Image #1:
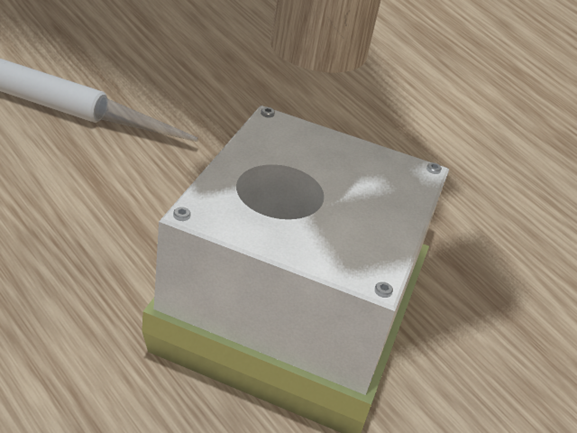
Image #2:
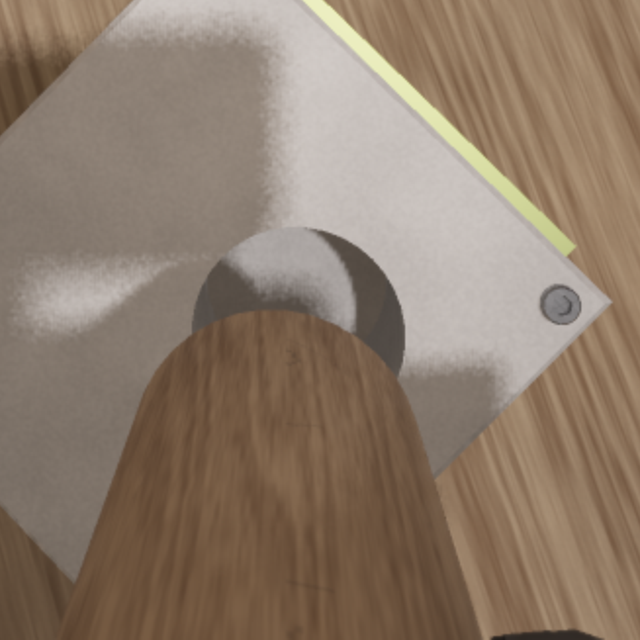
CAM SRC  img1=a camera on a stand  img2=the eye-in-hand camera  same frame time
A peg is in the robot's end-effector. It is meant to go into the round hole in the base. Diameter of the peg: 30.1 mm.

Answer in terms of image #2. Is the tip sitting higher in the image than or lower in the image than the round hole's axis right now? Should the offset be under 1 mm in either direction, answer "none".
Higher

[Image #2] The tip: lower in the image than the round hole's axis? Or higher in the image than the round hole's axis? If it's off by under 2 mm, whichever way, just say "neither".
Higher
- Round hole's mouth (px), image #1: [280, 190]
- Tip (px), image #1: [318, 48]
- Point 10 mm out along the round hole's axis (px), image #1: [284, 168]
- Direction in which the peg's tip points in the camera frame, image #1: [-0.15, 0.77, 0.62]
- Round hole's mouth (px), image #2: [297, 334]
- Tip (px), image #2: [275, 456]
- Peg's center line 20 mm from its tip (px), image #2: [273, 538]
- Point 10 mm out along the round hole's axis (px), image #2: [298, 353]
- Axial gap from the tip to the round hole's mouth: 57 mm
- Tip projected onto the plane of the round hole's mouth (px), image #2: [278, 317]
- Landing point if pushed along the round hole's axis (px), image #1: [290, 193]

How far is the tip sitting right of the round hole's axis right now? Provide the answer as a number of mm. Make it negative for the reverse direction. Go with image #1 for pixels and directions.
4

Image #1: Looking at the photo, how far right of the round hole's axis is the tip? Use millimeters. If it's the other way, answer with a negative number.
4

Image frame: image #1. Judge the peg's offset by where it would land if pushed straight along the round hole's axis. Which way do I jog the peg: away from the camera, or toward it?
away

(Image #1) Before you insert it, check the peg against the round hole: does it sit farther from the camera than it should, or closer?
Closer
